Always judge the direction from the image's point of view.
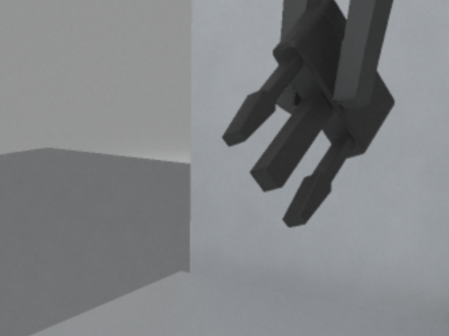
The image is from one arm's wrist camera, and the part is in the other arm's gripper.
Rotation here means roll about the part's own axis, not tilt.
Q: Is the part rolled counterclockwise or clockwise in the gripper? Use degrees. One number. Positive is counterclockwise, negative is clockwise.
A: 13

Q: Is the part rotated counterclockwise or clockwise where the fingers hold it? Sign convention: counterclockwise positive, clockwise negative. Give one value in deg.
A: 13
